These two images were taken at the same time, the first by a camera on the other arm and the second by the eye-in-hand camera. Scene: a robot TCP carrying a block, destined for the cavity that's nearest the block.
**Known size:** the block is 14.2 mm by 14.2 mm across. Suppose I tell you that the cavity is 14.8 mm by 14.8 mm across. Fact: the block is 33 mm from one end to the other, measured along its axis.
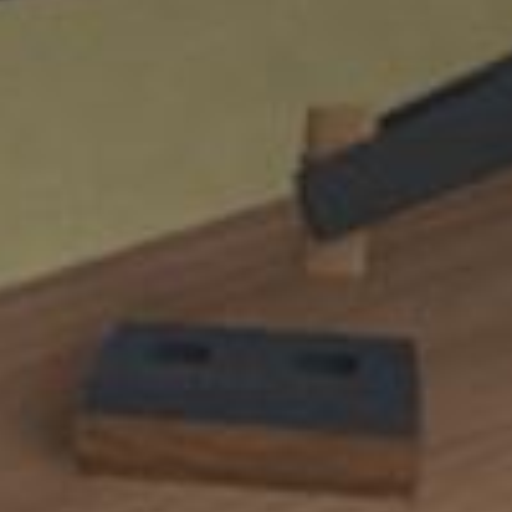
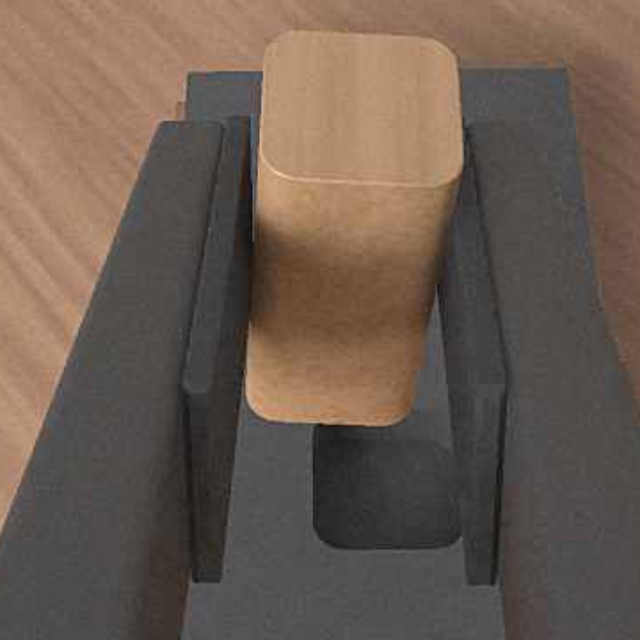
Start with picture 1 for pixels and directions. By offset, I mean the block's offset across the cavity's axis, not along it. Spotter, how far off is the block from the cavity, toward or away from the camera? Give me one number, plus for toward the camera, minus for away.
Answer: +5.5 mm
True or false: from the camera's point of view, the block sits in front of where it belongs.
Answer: True
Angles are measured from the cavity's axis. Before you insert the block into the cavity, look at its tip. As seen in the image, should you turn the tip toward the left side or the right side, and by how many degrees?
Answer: The left side, 2 degrees
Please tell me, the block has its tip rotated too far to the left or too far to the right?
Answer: Too far to the right.
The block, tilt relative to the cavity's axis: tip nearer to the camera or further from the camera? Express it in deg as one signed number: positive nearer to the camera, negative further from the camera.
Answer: 4
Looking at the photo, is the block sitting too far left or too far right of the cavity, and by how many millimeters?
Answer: Too far left, 0.9 mm
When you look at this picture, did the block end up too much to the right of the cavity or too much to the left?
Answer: left
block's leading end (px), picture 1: [330, 269]
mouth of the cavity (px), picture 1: [324, 362]
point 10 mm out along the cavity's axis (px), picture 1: [329, 319]
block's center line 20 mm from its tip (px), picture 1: [337, 170]
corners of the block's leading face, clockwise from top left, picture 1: [300, 262], [364, 264], [363, 276], [296, 274]
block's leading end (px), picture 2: [329, 351]
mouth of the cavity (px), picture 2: [387, 477]
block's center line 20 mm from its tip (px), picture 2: [348, 212]
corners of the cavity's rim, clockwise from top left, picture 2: [312, 409], [458, 408], [468, 548], [312, 550]
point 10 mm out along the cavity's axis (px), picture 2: [390, 428]
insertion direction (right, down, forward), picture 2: [0.01, 0.63, 0.77]
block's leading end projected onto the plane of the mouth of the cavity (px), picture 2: [331, 469]
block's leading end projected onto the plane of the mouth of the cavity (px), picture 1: [320, 370]
